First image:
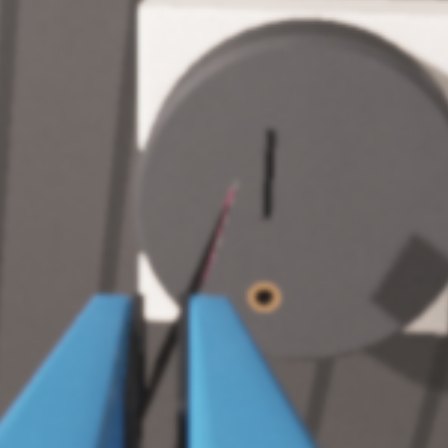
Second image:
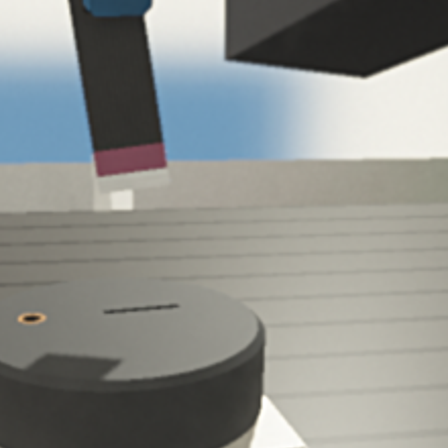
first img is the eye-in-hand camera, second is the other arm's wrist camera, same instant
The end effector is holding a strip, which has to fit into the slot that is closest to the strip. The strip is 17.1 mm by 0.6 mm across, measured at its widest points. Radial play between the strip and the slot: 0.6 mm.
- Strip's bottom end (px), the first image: (223, 221)
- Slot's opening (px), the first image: (269, 175)
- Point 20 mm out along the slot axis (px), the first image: (267, 209)
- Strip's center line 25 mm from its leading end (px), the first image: (193, 291)
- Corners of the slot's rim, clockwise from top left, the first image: (267, 130), (276, 130), (272, 219), (263, 219)
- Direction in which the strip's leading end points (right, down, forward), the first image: [0.21, -0.54, 0.81]
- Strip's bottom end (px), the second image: (135, 189)
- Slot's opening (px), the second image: (141, 309)
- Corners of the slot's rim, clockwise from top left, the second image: (103, 311), (176, 304), (178, 307), (105, 313)
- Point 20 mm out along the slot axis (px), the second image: (140, 229)
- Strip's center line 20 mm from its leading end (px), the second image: (121, 104)
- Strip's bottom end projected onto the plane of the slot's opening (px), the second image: (136, 298)
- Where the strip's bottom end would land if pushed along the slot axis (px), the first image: (231, 172)
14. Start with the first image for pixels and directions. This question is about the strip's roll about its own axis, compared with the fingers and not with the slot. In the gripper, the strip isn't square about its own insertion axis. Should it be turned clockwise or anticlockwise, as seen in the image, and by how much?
anticlockwise, 14°
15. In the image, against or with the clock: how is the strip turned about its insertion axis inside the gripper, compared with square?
with the clock
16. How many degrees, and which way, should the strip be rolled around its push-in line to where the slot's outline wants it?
15° counterclockwise.
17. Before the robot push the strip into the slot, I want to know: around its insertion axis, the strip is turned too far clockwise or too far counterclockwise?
Too far clockwise
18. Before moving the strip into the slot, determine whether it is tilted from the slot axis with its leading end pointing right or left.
Right
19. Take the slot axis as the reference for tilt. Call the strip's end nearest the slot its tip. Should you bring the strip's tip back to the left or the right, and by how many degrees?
The left, 7°
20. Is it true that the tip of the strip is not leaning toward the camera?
No
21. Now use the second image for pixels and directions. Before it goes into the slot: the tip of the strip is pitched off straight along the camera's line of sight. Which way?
Toward the lens
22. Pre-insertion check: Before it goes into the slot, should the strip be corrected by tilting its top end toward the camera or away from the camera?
Its top end should be tilted 6° toward the camera.
